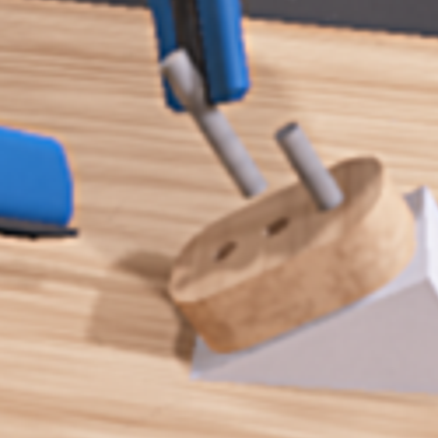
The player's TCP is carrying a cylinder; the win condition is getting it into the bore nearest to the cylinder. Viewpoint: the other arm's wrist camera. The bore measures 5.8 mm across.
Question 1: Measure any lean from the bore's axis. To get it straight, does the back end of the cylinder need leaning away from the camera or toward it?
Toward the camera
